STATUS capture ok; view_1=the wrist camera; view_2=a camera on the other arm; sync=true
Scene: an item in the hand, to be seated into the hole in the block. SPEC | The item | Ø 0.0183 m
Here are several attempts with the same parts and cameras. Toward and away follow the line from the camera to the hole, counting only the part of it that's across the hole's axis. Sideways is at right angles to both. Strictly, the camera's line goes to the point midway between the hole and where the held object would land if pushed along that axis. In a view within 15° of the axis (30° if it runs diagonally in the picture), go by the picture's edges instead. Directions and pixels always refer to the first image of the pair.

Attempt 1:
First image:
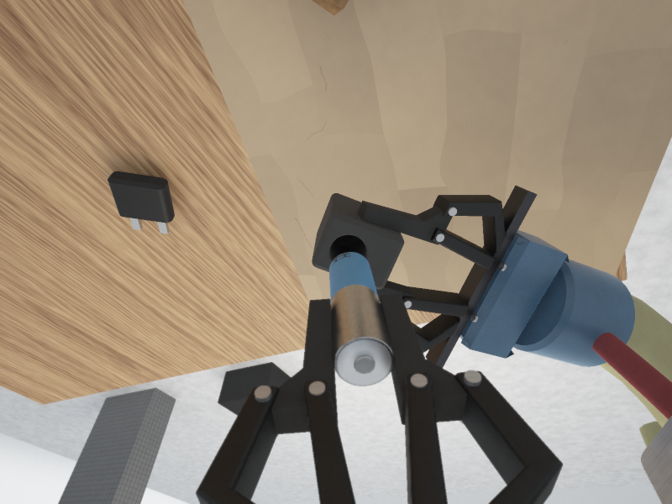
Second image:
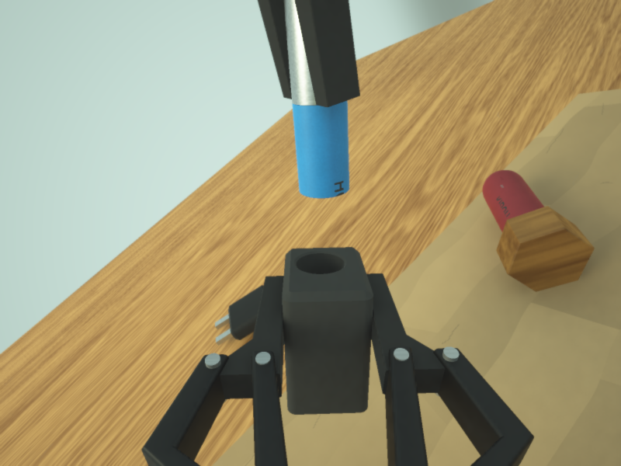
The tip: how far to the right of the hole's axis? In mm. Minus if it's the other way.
0.2
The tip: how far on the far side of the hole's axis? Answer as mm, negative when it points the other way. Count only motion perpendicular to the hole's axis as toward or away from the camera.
-1.8
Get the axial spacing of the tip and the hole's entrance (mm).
28.8 mm

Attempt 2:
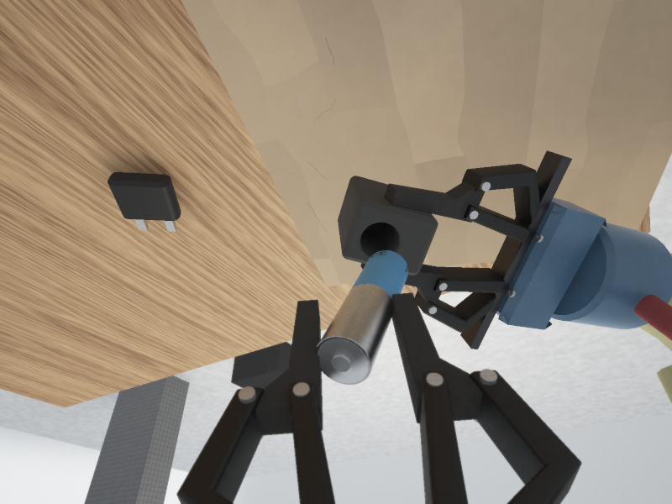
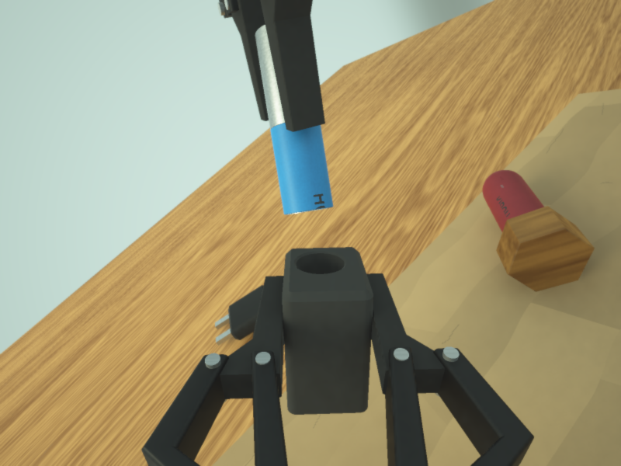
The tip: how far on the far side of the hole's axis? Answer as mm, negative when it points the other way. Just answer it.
4.4
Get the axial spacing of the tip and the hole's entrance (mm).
21.5 mm
